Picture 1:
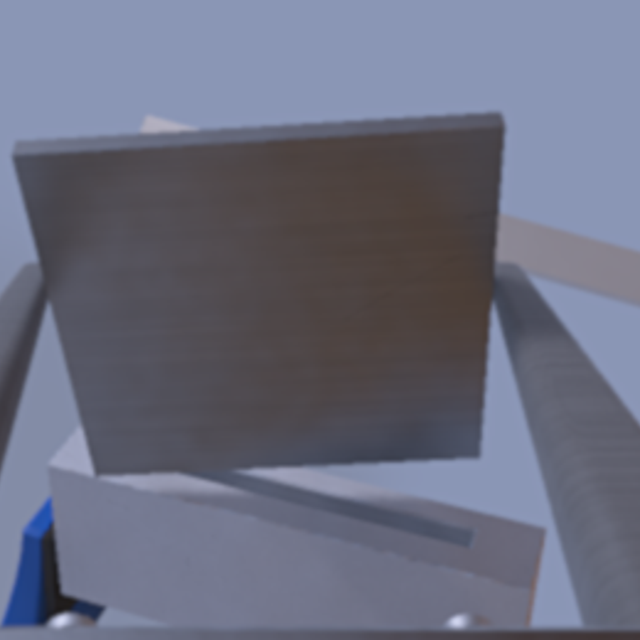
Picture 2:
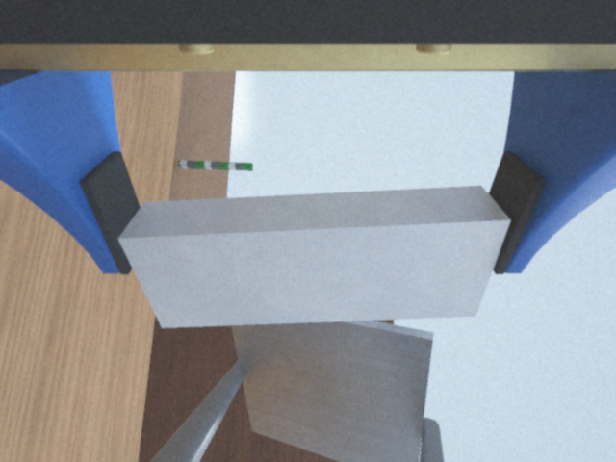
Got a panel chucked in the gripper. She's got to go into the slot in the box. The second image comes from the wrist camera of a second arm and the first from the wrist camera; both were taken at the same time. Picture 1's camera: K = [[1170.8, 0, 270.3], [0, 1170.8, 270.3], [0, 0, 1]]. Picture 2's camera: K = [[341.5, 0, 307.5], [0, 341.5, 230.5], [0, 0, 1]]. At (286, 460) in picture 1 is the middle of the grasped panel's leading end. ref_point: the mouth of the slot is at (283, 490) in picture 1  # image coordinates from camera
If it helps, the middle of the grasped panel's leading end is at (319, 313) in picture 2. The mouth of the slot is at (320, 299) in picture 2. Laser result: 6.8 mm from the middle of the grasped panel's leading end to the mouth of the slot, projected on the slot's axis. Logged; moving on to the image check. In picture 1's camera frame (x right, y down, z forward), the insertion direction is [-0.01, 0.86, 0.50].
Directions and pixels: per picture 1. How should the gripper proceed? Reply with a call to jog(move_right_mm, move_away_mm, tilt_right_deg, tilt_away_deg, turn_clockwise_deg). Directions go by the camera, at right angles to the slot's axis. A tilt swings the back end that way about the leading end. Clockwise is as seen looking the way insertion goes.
jog(-0.4, 0.0, 4, 11, 20)
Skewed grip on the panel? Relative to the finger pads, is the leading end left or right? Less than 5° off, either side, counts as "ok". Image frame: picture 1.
ok
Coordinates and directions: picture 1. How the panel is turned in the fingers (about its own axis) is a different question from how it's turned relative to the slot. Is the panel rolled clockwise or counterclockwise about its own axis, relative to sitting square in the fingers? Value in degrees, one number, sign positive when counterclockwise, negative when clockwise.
0
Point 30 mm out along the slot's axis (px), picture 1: (286, 352)
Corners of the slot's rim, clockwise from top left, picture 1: (117, 440), (474, 529), (469, 546), (107, 453)
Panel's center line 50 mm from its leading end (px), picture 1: (266, 245)
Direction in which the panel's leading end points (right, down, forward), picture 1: [0.07, 0.75, 0.66]
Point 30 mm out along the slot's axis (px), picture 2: (323, 356)
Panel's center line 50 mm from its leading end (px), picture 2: (326, 419)
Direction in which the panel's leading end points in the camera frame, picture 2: [-0.06, -0.90, -0.42]
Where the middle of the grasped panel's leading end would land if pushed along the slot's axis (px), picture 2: (319, 299)
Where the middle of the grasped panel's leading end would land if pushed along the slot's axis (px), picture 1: (285, 490)
